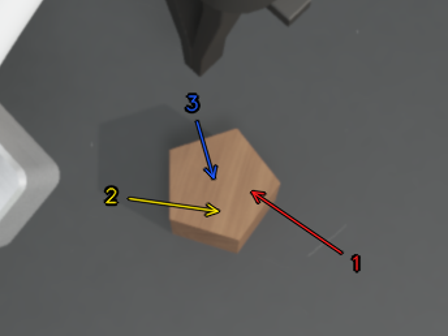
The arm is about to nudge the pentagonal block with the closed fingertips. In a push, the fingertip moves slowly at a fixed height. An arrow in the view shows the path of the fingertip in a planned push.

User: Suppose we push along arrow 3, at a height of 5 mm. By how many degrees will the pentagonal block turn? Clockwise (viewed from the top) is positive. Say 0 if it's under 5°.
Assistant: 0
